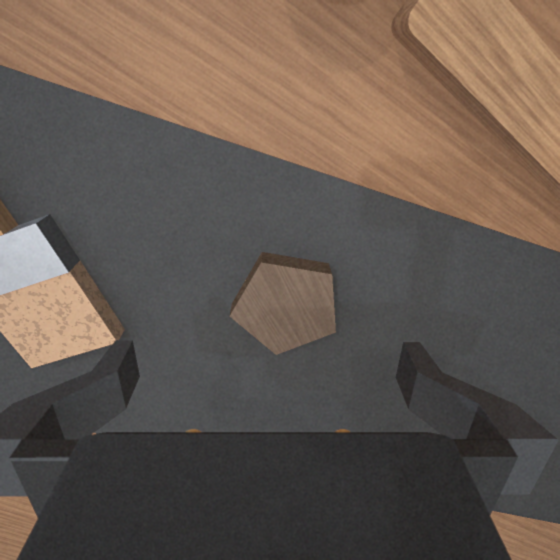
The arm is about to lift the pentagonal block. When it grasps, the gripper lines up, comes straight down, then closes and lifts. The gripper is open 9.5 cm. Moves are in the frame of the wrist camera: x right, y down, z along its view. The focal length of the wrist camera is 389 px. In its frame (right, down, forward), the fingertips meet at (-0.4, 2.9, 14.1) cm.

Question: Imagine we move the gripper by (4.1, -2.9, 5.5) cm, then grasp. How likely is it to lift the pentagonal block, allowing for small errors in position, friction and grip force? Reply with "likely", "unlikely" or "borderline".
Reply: unlikely

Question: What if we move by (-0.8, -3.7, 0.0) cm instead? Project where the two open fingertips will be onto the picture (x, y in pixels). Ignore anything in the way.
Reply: (113, 256) and (376, 259)

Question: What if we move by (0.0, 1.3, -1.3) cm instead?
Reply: (123, 405) and (412, 406)
